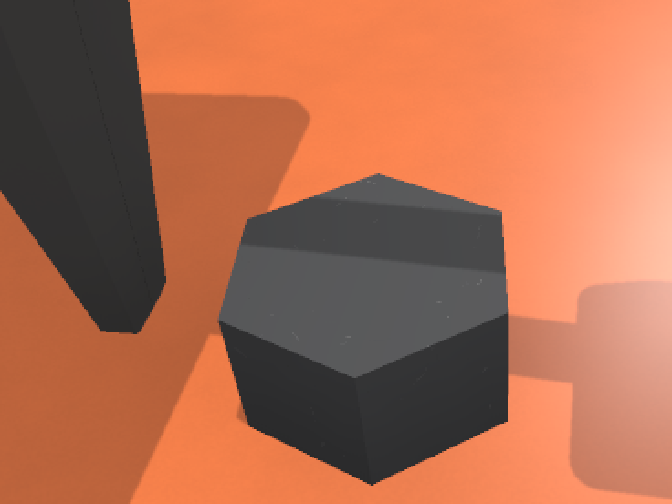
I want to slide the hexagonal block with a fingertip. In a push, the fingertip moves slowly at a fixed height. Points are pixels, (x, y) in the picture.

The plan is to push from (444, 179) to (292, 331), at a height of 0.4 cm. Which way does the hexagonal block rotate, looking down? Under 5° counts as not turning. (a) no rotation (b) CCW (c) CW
b
